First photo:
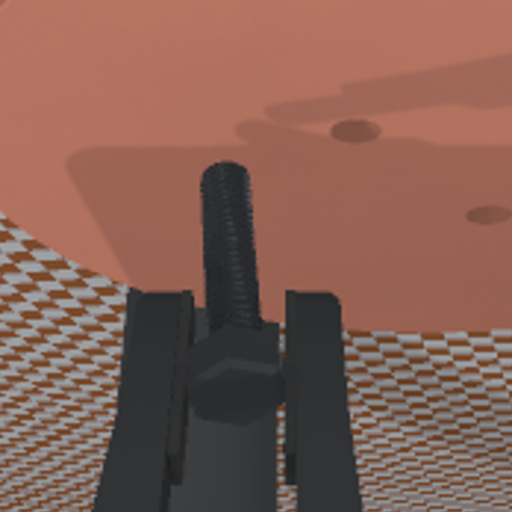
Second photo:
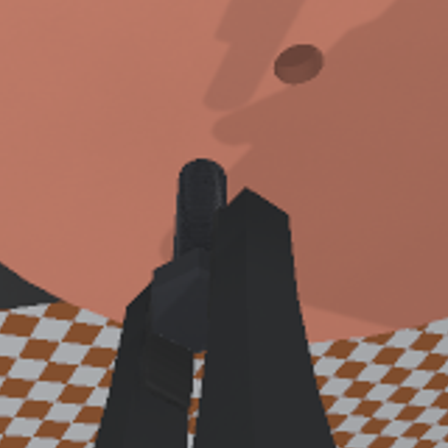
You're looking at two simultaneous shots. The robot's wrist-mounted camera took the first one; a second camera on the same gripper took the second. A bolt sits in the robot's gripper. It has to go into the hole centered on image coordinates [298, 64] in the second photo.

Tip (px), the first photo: [225, 178]
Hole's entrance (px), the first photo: [356, 131]
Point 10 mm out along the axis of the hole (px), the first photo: [358, 209]
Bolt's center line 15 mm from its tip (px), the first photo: [231, 285]
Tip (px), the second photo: [202, 178]
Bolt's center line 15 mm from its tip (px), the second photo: [200, 244]
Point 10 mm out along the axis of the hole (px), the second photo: [319, 117]
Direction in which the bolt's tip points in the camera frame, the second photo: [-0.05, -0.46, 0.89]
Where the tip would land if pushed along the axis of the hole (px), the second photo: [190, 132]
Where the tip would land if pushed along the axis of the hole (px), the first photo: [227, 113]
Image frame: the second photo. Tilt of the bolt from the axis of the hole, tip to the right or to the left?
Right
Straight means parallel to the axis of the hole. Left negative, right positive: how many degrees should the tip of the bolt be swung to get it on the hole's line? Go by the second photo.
-7°
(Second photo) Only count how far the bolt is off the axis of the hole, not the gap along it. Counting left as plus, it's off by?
16 mm
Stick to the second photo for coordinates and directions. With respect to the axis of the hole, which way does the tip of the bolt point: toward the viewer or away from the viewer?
Away
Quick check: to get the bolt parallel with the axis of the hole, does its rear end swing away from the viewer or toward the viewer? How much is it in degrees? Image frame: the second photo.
Away, 18°
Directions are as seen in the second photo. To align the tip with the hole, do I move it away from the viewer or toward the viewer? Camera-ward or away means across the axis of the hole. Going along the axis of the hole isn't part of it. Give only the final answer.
Toward
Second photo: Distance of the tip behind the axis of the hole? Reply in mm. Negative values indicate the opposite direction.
6
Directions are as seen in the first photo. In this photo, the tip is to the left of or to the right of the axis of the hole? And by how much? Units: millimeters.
Left, 16 mm
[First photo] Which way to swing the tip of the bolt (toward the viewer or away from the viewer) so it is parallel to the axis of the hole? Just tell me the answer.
Toward
